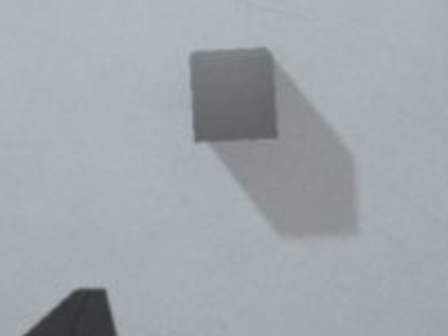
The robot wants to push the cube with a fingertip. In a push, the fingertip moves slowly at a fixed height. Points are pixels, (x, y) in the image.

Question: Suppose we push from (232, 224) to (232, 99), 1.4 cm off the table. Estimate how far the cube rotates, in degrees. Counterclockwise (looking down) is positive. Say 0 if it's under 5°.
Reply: 0
